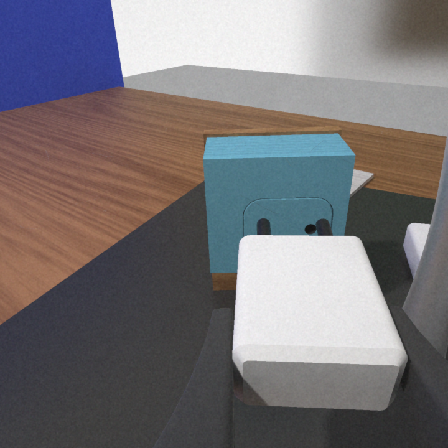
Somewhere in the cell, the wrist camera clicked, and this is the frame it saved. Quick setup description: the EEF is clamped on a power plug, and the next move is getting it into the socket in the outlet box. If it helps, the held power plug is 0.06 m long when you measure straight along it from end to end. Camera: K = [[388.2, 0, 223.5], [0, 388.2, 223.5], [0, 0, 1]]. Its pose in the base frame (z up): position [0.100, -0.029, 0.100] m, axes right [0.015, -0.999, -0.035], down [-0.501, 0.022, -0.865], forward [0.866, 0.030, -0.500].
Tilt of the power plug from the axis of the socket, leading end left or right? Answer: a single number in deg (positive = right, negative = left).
4
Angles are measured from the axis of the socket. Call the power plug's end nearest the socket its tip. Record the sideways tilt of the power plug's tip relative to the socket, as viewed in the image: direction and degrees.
Right, 4°
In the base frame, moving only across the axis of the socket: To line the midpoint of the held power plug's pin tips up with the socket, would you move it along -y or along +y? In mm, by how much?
-y, 2.2 mm
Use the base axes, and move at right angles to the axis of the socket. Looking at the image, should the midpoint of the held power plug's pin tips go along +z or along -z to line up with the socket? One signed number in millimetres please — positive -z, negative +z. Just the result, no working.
17.9
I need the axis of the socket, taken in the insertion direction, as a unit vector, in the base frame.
[1.00, 0.00, 0.00]
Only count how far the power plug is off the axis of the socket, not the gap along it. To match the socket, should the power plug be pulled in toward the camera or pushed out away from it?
Pushed out
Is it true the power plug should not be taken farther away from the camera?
No
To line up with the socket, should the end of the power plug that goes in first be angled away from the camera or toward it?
away
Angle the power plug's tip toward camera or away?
away
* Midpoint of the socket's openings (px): (287, 229)
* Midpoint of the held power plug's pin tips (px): (292, 223)
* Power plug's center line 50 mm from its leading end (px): (310, 345)
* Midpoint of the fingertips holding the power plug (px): (305, 315)
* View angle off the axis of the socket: 32 degrees
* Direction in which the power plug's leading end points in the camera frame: [0.07, -0.54, 0.84]
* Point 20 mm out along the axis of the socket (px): (294, 258)
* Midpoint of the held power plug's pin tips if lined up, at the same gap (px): (296, 267)
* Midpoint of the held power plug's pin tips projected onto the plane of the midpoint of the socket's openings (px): (283, 190)
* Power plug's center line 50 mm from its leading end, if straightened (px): (324, 338)
